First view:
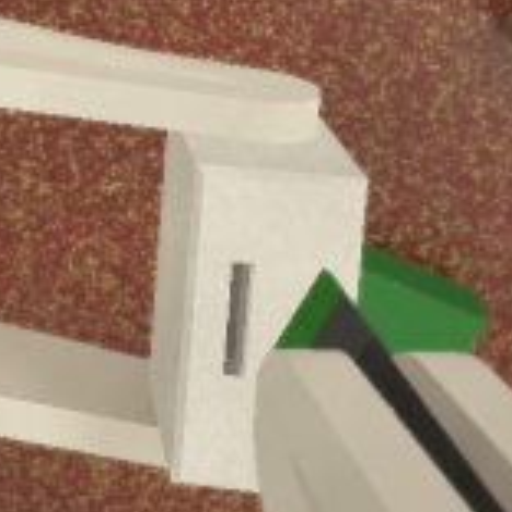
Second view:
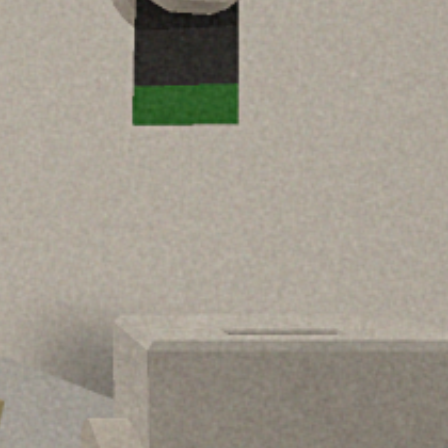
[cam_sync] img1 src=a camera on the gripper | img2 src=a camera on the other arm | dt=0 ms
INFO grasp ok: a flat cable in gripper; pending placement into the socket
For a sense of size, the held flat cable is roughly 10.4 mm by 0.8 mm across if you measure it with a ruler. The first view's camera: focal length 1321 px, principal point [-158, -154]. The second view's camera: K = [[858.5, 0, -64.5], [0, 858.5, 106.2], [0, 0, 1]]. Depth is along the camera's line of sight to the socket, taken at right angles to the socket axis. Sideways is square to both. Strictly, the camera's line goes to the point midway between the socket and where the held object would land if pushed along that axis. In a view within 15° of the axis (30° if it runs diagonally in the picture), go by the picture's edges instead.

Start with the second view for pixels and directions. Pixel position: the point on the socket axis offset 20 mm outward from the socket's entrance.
[278, 130]

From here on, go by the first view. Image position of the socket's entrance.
[237, 321]

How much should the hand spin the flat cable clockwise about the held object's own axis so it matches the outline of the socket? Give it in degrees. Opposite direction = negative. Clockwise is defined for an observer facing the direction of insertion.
-25

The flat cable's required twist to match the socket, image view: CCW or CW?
CCW

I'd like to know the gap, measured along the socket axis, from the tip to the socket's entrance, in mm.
20.6

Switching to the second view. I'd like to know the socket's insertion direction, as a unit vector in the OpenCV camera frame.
[0.00, 1.00, -0.07]

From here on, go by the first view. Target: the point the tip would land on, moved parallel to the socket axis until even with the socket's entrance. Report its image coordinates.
[247, 226]

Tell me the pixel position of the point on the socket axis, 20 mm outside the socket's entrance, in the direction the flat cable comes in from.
[279, 432]

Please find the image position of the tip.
[293, 324]

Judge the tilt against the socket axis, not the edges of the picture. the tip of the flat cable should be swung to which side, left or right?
right

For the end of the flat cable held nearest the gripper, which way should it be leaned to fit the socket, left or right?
left

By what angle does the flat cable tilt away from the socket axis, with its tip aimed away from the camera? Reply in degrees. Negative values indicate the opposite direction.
-7

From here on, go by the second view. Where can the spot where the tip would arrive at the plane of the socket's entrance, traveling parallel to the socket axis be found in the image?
[188, 331]

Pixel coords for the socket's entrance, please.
[283, 332]

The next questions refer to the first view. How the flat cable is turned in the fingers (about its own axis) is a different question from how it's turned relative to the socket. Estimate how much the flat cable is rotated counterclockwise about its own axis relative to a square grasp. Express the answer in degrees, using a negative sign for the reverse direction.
-26

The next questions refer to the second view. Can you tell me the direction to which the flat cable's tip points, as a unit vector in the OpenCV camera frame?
[-0.07, 0.98, -0.19]

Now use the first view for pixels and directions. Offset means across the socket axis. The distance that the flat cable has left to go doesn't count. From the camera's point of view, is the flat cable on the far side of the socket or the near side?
The near side

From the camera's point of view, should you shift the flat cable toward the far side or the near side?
The far side

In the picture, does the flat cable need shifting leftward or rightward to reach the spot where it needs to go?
It needs shifting leftward.

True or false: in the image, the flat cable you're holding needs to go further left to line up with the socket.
True

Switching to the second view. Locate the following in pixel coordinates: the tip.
[184, 124]

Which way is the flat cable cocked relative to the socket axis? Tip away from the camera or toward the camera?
toward

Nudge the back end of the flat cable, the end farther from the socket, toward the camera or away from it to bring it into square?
Toward the camera

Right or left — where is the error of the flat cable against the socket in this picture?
Left
